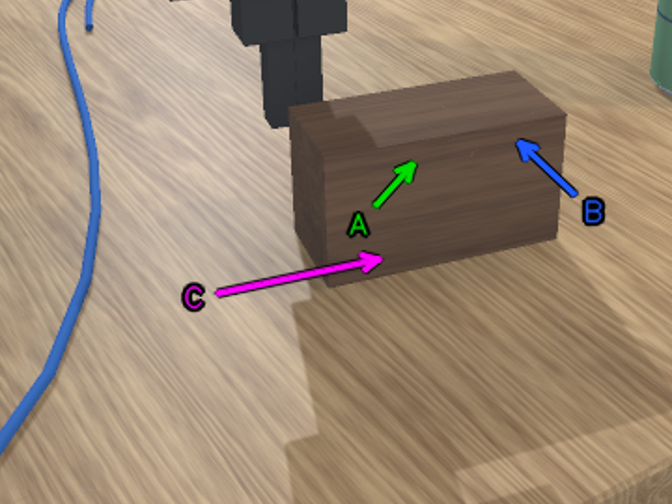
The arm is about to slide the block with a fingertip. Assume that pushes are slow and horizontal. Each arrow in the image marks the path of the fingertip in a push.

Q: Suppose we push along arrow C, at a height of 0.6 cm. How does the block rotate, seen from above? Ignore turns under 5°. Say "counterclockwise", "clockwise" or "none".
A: counterclockwise
